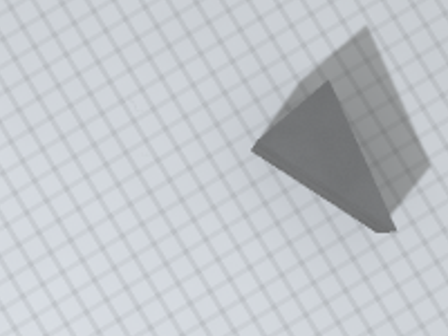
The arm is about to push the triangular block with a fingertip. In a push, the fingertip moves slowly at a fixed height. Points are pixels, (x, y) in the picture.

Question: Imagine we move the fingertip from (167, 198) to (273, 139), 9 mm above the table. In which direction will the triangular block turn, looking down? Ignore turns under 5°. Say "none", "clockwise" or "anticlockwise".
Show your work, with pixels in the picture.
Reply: In the picture, it goes mostly right.
The center of mass is at (320, 155). Projected to the push's height, it's at (316, 157).
The push's line passes above the center of mass.
Pushing right, above the center of mass, turns it clockwise.
Answer: clockwise
